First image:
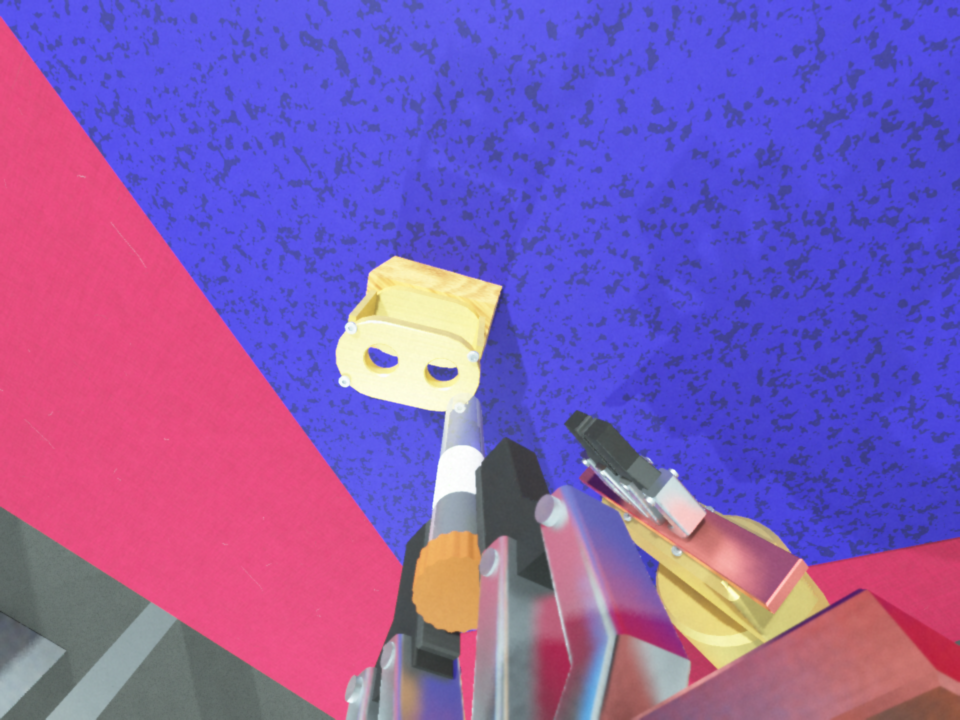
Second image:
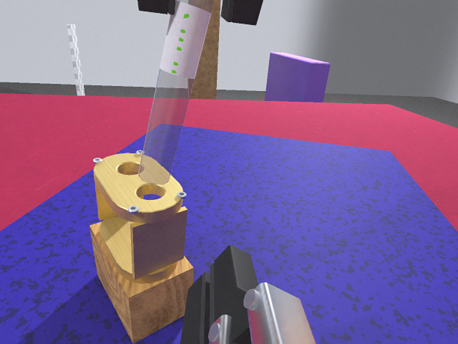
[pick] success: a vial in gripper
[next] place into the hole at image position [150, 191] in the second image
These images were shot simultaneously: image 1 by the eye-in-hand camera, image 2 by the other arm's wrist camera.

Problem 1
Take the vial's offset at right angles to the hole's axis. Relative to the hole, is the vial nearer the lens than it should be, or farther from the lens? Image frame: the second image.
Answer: Nearer
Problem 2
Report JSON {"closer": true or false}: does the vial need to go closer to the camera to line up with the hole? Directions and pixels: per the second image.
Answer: {"closer": false}
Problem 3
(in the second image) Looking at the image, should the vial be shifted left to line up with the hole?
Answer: Yes
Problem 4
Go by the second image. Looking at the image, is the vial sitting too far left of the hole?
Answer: No
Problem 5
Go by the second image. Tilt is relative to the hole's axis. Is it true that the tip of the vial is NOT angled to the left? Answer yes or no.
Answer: no
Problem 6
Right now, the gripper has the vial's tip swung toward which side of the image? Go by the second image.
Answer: Left
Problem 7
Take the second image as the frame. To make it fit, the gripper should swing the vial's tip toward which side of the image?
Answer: Right
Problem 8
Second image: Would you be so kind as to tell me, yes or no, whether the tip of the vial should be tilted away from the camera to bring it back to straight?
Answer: Yes
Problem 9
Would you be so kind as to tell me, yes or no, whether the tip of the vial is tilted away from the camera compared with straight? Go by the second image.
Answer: No
